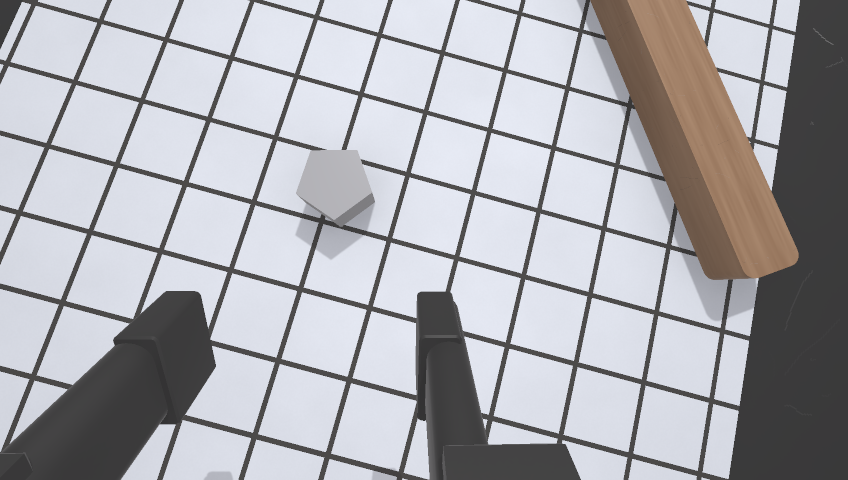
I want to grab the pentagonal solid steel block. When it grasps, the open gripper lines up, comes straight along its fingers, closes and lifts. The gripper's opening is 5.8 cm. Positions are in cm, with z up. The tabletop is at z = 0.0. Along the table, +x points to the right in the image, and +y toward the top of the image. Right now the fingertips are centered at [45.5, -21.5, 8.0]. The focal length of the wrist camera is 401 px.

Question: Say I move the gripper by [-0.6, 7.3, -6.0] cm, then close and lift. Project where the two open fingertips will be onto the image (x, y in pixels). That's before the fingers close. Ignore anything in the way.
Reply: [271, 152] and [399, 155]

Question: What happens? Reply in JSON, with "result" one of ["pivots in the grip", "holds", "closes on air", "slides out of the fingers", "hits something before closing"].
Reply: {"result": "holds"}
